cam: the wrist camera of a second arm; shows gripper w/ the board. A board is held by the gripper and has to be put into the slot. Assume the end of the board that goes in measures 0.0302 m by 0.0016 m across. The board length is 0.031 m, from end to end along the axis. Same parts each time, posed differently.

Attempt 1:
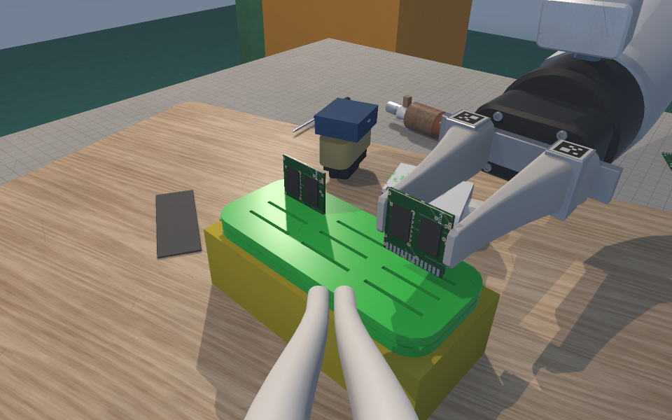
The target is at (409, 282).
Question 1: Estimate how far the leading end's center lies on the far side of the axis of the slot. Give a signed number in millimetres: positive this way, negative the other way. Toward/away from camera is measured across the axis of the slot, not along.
0

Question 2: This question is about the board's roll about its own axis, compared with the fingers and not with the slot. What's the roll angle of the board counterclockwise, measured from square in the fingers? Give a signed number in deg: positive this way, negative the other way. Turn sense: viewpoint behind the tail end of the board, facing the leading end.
0

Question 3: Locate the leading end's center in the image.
(412, 261)

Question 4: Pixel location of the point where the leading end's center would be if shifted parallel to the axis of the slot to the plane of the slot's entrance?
(409, 282)

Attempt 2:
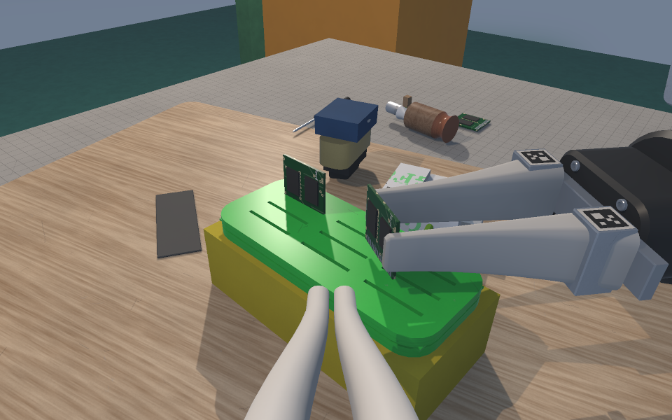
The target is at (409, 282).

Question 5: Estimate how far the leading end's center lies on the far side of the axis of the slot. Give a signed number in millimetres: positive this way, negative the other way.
8

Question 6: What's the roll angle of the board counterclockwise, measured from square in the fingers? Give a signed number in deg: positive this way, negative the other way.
10

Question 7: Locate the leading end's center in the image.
(379, 258)

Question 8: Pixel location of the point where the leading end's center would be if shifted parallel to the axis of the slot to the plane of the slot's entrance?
(378, 266)

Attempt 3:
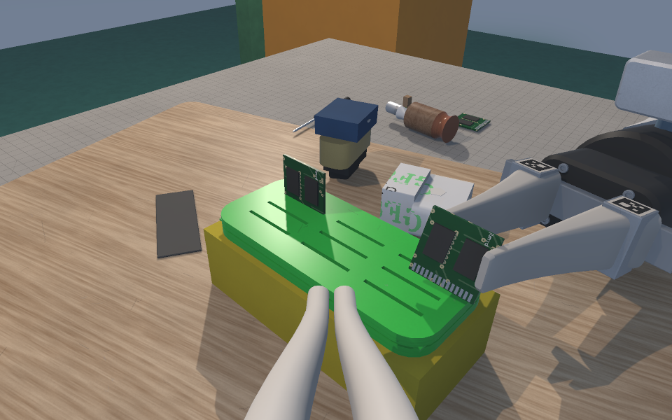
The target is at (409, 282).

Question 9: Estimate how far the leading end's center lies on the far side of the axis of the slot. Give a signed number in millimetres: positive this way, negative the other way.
-6

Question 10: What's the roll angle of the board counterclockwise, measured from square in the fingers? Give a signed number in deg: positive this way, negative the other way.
20

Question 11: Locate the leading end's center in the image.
(440, 285)

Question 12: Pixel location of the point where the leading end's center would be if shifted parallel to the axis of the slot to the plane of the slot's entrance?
(438, 297)

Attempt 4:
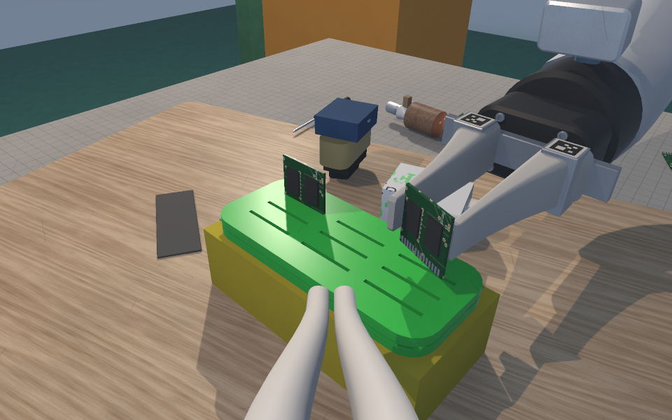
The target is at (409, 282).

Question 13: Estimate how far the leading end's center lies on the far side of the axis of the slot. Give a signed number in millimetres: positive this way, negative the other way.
6

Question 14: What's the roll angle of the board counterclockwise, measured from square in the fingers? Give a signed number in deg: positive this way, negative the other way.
-19

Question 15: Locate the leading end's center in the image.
(420, 258)

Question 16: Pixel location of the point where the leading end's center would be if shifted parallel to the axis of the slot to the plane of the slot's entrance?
(418, 274)

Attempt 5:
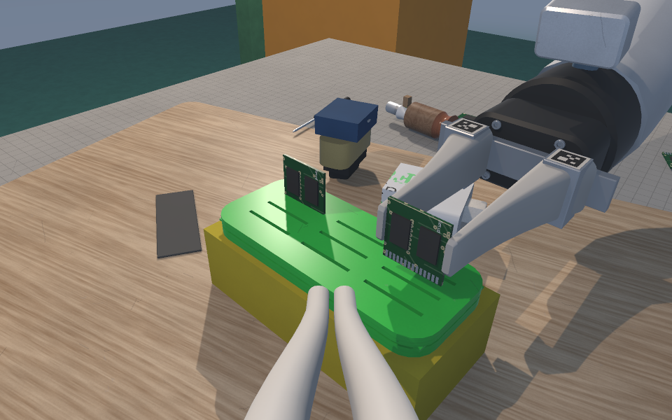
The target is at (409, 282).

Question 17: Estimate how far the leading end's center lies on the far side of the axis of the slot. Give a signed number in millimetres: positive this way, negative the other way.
0

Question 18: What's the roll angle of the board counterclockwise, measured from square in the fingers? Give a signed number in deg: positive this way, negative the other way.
0

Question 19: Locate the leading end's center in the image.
(411, 269)

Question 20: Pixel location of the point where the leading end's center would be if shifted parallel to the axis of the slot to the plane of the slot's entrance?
(409, 282)

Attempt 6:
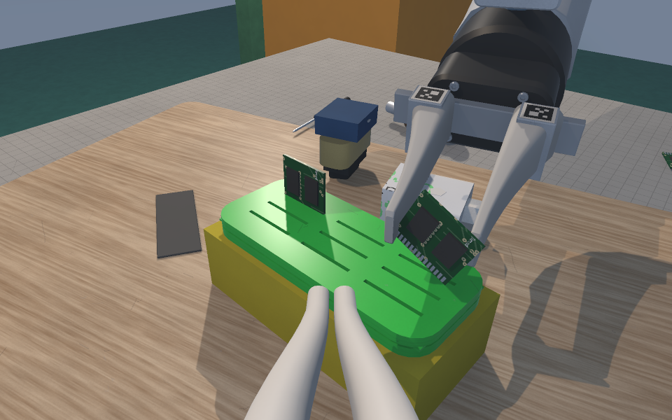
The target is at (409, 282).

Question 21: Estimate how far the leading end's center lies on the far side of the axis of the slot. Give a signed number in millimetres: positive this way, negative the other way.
-3

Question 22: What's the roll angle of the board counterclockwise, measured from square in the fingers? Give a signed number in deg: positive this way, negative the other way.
-20

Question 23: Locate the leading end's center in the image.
(419, 258)

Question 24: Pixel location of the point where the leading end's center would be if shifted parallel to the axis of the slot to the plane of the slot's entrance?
(414, 287)

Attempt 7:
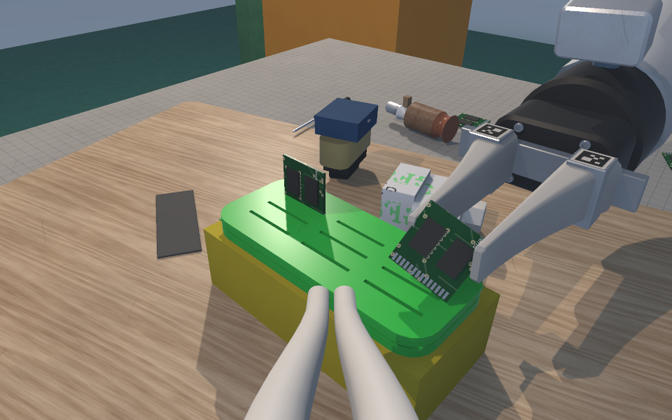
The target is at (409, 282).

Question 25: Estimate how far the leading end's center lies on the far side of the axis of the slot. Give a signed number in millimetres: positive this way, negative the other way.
-5

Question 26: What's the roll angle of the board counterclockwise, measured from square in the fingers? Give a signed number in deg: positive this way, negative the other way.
20

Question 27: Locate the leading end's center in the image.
(417, 279)

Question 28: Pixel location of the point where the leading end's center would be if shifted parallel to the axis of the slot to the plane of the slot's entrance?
(415, 292)

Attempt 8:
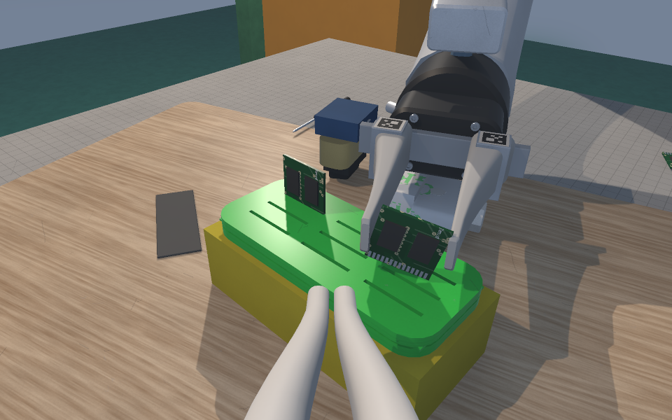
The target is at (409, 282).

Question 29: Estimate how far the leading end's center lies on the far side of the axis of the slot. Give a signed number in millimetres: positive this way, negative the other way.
4

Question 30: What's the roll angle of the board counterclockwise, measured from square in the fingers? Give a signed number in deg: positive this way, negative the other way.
-1

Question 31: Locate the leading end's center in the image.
(396, 266)

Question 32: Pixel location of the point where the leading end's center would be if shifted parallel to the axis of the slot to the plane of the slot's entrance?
(395, 273)
